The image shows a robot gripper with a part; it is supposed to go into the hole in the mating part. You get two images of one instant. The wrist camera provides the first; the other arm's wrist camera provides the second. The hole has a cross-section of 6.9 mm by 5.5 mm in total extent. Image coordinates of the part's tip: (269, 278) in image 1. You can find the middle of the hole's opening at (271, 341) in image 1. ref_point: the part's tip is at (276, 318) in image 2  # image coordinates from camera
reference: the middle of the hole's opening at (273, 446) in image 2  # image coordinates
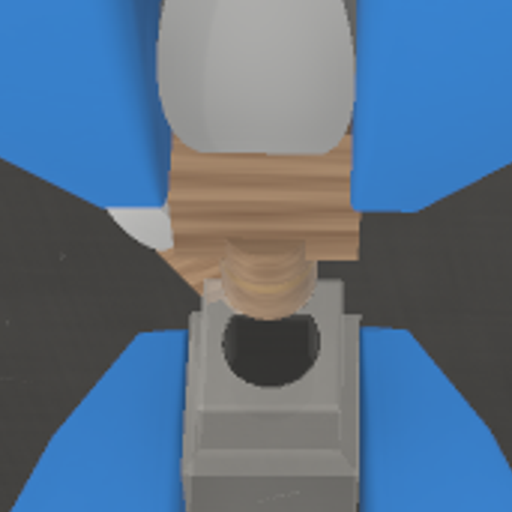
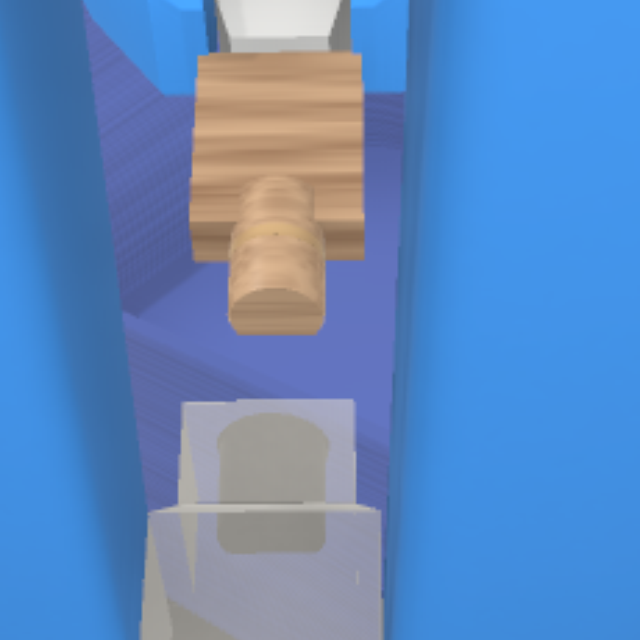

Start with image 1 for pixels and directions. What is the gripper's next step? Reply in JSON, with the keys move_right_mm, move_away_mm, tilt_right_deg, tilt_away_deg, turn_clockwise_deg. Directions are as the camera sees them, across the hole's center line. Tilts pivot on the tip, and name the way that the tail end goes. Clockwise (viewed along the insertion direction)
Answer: {"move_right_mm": 0.0, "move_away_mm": 0.0, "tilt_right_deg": 0, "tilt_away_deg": 0, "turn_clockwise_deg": 0}
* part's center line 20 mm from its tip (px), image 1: (264, 132)
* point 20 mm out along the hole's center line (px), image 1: (267, 215)
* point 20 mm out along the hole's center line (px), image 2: (278, 215)
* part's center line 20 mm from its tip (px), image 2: (280, 107)
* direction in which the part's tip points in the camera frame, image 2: [0.01, 0.87, -0.49]
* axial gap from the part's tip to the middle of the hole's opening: 10.7 mm
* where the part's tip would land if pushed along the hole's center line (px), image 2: (273, 446)
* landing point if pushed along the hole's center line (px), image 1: (271, 341)
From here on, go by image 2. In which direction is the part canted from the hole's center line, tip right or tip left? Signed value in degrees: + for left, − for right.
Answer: 0
